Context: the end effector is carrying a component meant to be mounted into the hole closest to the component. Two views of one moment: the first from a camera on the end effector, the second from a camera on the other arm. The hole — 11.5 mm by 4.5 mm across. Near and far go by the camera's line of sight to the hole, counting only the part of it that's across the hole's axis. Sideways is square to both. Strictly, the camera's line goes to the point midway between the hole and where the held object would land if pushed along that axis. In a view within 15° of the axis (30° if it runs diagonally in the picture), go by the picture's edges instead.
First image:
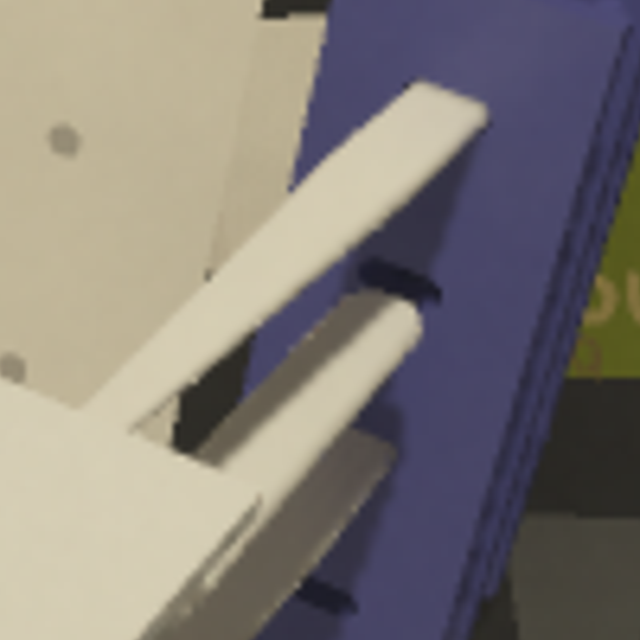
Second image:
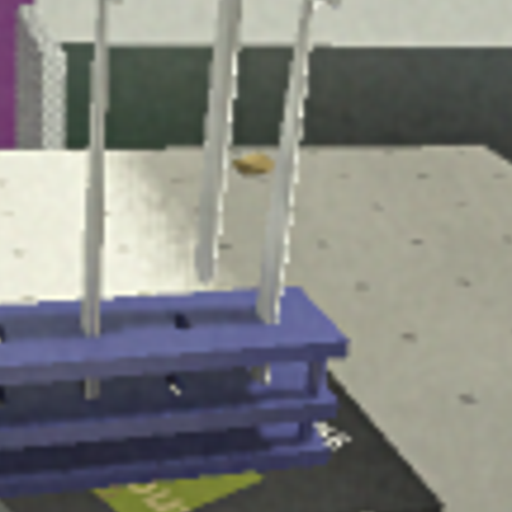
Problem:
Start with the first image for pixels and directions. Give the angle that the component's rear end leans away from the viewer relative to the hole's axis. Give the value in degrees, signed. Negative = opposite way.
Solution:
0
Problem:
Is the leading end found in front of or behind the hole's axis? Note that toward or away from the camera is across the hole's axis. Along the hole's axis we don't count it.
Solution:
In front
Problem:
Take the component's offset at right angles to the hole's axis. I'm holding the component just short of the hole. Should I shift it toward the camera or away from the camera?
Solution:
I should shift it away from the camera.
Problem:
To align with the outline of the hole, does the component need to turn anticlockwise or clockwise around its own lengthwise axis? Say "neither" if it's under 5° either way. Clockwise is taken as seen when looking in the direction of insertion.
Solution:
neither
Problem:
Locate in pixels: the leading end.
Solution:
(393, 304)
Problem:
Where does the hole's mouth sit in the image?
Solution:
(400, 283)
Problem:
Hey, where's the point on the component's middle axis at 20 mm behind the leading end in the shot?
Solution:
(328, 377)
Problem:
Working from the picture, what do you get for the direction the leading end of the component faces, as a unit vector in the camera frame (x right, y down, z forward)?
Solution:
[0.33, -0.32, 0.89]
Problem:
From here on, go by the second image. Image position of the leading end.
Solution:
(203, 280)
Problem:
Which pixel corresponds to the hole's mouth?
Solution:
(180, 320)
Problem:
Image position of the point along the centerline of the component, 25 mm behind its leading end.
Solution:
(212, 190)
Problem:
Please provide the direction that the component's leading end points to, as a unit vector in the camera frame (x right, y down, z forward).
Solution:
[-0.05, 0.87, 0.50]
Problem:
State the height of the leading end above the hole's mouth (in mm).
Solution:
13.1
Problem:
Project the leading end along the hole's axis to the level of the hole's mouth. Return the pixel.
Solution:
(198, 324)
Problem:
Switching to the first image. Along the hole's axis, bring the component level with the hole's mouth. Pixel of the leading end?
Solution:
(430, 262)
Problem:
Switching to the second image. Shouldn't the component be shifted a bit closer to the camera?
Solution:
No
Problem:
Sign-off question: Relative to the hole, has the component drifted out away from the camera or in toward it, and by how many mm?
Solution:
In toward the camera, 1.5 mm
